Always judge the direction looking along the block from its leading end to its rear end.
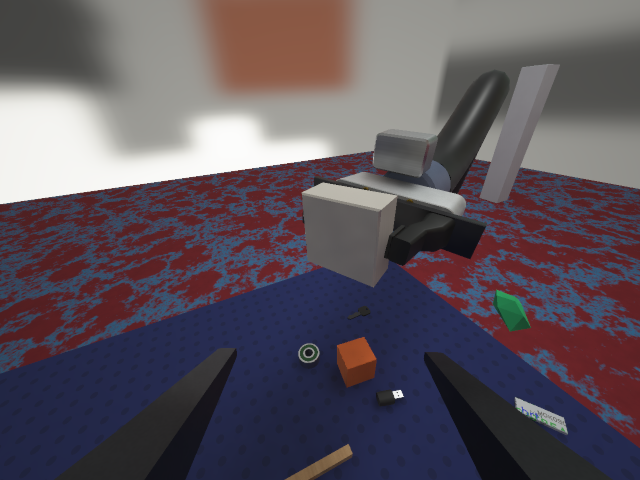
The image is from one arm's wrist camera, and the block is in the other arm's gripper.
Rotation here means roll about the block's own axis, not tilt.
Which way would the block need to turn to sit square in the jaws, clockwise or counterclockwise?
clockwise
